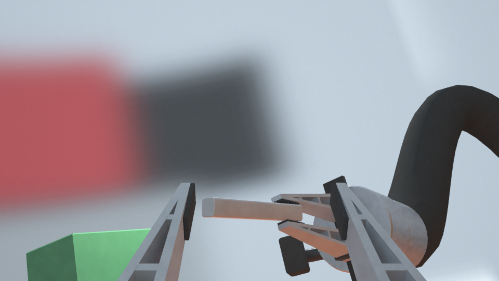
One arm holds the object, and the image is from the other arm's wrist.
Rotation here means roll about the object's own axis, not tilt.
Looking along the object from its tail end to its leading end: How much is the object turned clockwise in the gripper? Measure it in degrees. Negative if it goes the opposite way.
-19.4
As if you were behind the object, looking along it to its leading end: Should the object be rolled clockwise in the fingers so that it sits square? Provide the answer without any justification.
Yes
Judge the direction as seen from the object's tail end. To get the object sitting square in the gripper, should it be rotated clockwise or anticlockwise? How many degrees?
Clockwise, 19.4 degrees
